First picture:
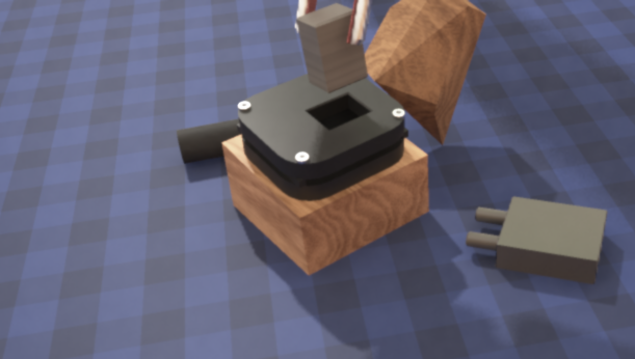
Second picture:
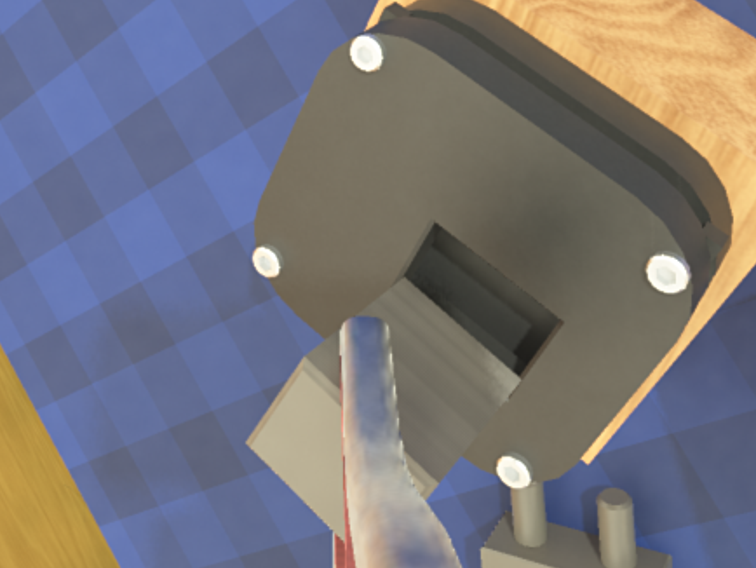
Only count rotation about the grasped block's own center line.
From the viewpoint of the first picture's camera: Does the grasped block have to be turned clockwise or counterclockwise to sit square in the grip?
counterclockwise
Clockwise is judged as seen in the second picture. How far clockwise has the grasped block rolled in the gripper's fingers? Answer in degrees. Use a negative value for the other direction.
+26.9
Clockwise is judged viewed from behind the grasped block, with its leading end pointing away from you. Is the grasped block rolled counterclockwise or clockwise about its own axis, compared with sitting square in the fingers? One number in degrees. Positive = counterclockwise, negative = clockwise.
-26.9
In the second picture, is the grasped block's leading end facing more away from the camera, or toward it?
away
